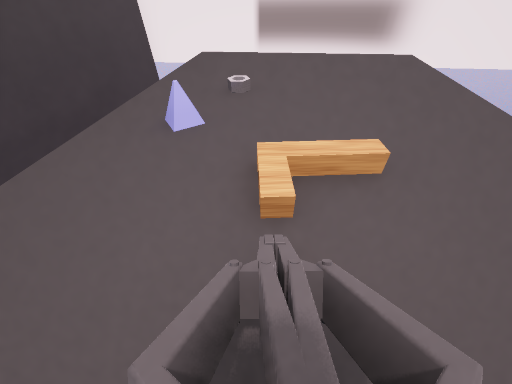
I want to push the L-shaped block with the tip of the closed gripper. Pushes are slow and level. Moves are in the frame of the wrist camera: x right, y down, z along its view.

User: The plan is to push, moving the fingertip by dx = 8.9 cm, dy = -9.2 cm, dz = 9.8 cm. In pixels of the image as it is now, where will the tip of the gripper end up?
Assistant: [345, 147]

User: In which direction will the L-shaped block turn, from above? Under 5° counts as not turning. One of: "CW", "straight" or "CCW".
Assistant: CCW
